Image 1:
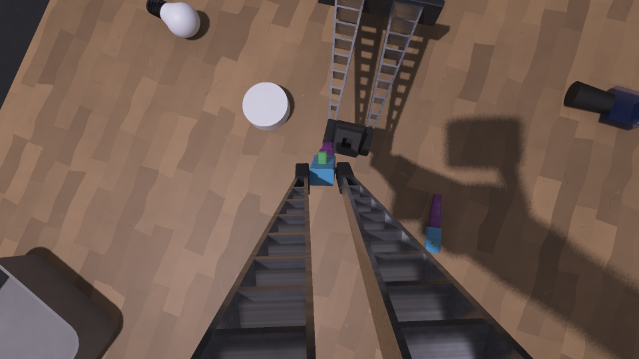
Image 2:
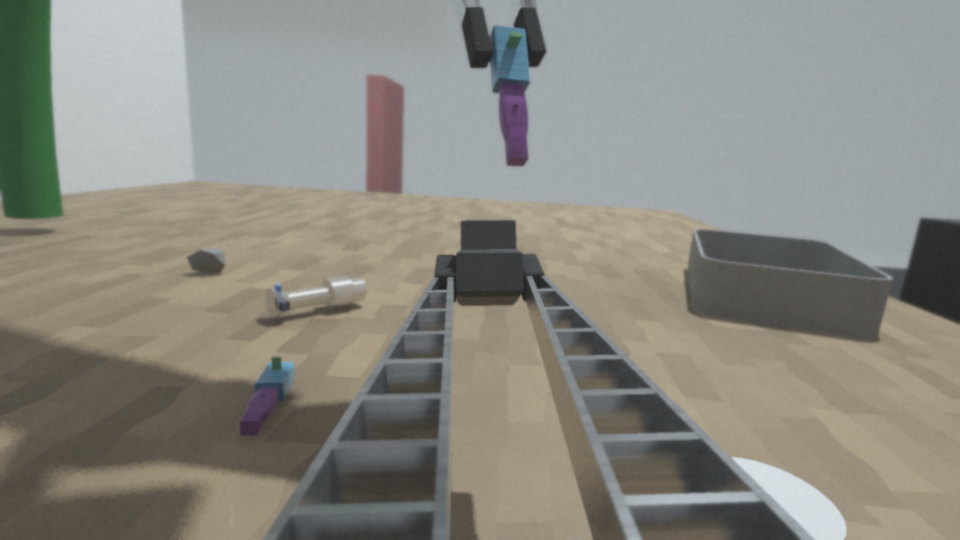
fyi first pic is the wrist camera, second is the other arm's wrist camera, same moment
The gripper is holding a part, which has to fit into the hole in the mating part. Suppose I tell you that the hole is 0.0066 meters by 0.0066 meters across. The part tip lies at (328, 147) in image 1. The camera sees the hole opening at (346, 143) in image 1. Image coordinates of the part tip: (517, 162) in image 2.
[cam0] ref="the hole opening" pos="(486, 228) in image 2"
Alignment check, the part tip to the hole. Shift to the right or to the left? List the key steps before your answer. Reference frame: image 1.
Tip at (328, 147), hole at (346, 143)
Gap along the axis ≈ 22.5 mm
Pushed straight in, it lands at (331, 138)
Its miss has a component of 15.6 px to the left
Scale that way ≈ 1.5 px/mm
Offset = 15.6 / 1.5 = 10.4 mm
Answer: Right
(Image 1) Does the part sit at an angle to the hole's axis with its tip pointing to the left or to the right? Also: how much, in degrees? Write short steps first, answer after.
Tip at (328, 147)
30 mm back along its center line: (324, 163)
If it were straight, that would be at (322, 161)
The difference has a component of 1.8 px to the right
At about 1.9 px/mm, that's 1.8 / 1.9 = 0.9 mm
Its back end leans asin(0.9 / 30) = 2° that way, so its tip points to the left
Answer: Left, 2 deg
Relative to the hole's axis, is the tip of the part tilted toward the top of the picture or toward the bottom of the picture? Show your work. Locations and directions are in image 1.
Tip at (328, 147)
30 mm back along its center line: (324, 163)
If it were straight, that would be at (322, 161)
The difference has a component of 2.2 px toward the bottom of the picture
At about 1.83 px/mm, that's 2.2 / 1.83 = 1.2 mm
Its back end leans asin(1.2 / 30) = 2° that way, so its tip points toward the top of the picture
Answer: Up
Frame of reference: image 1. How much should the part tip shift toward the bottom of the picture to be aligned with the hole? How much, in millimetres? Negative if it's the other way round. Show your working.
Tip at (328, 147), hole at (346, 143)
Gap along the axis ≈ 22.5 mm
Pushed straight in, it lands at (331, 138)
Its miss has a component of 4.0 px toward the top of the picture
Scale that way ≈ 1.47 px/mm
Offset = 4.0 / 1.47 = 2.7 mm
Answer: 2.7
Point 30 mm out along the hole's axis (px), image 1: (344, 155)
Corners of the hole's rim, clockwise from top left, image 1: (343, 137), (352, 139), (350, 149), (340, 146)
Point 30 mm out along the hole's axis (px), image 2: (484, 142)
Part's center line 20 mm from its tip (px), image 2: (512, 108)
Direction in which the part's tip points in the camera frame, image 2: [0.06, 0.96, -0.26]
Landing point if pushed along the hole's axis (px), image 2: (520, 227)
